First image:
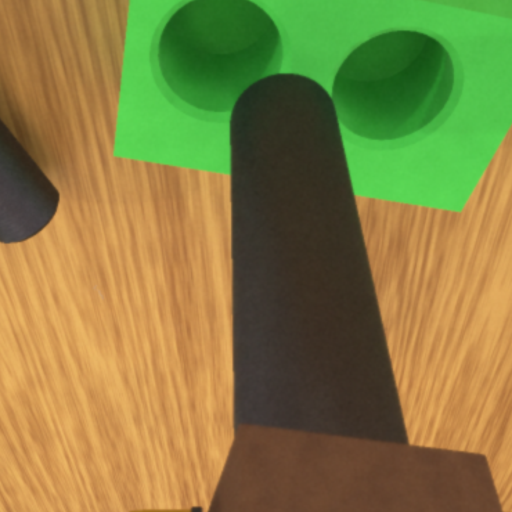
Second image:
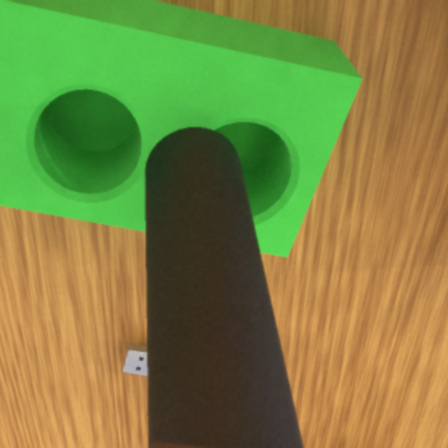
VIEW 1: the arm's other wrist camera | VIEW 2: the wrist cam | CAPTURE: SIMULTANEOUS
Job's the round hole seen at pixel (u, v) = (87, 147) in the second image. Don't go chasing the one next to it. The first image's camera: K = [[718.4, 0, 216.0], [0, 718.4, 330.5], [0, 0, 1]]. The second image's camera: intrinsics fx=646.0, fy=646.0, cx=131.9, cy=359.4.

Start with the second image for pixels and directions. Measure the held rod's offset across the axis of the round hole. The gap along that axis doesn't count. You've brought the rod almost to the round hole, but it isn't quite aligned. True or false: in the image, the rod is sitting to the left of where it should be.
False
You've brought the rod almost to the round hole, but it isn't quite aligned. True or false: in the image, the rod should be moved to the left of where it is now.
True
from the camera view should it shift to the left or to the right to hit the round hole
to the left
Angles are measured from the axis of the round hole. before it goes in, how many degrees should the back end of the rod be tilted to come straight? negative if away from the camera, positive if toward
+4°
